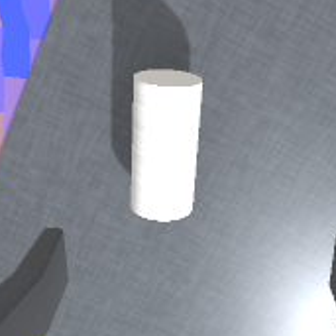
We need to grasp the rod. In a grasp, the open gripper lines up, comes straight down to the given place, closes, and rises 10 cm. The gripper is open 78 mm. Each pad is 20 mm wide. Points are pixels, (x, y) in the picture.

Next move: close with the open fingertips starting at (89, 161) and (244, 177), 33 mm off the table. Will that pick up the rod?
No.
